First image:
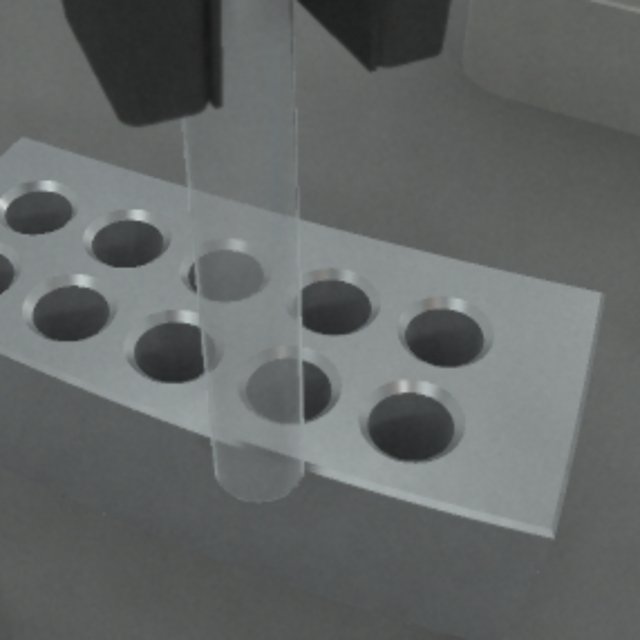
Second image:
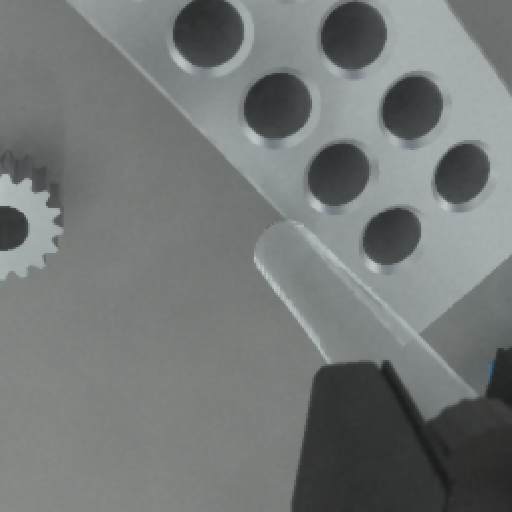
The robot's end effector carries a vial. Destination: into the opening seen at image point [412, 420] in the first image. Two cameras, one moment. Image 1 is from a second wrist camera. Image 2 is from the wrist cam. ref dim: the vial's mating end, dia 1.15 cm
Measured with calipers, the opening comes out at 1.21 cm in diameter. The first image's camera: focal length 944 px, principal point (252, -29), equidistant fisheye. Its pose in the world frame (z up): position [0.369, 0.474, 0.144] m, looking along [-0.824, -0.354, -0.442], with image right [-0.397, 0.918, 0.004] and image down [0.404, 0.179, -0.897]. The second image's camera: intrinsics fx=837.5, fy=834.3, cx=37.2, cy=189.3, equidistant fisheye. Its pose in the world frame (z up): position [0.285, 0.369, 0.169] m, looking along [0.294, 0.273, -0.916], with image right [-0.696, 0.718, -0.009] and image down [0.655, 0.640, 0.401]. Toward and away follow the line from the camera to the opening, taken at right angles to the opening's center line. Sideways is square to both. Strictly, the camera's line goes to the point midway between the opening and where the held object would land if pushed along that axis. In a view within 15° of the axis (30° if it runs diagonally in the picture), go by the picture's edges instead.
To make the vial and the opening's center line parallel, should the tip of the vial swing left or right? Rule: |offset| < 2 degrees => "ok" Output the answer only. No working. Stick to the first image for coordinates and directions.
left
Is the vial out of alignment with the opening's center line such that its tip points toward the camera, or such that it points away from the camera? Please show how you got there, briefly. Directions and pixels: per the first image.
If it were straight, the vial would be seen about 33° from end-on
It's seen about 43° from end-on
Its tail end leans 43 - 33 = 10° away from the camera, so its tip points toward the camera
Answer: toward
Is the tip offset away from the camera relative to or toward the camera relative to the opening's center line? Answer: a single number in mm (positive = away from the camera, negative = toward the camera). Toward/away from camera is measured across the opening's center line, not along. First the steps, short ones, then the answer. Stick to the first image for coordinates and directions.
The first image: tip at (260, 473), opening at (412, 420)
The second image: tip at (282, 249), opening at (395, 240)
Let g be the gap along the axis, d the offset away from the first image's camera, and s the offset to the right in the first image
s ≈ -19.1 mm
In the first image it looks -10.8 mm out along the axis: 0.61 g + 0.79 d + 0.09 s = -10.8
In the second image it looks -11.6 mm out along the axis: 0.58 g - 0.22 d + 0.78 s = -11.6
Solving: g = 1.0 mm, d = -12.3 mm
Answer: -12.3
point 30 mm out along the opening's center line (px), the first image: (441, 268)
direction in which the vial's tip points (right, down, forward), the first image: [0.04, 0.96, 0.29]
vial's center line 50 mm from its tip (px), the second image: (388, 368)
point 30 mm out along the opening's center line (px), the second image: (459, 325)
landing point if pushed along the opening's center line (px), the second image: (281, 246)
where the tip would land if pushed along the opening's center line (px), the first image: (259, 477)
